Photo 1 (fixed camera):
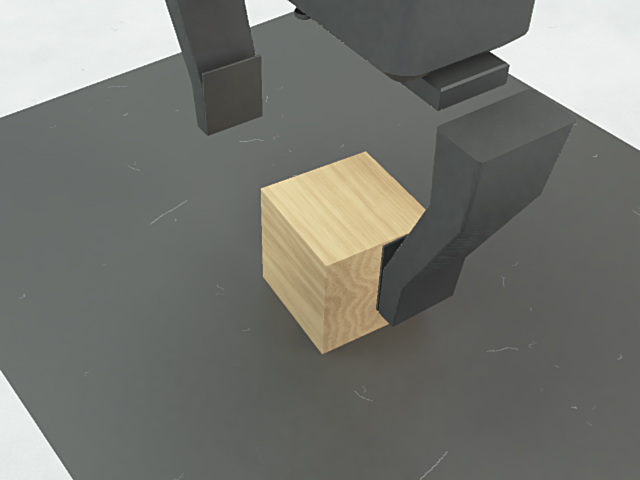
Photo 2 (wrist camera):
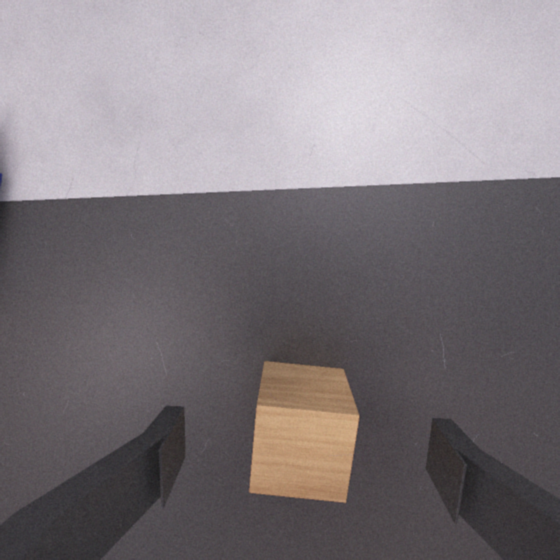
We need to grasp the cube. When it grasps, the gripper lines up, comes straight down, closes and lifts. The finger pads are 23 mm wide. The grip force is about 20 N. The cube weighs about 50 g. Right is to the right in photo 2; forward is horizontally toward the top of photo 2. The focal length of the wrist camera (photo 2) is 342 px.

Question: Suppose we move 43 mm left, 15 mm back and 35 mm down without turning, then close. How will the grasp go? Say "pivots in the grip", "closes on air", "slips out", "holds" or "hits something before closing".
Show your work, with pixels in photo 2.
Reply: Open fingertips: (125, 413) and (315, 422)
Their height above the table: 17 mm
Way in: a finger hits the cube at (322, 436).
Answer: hits something before closing
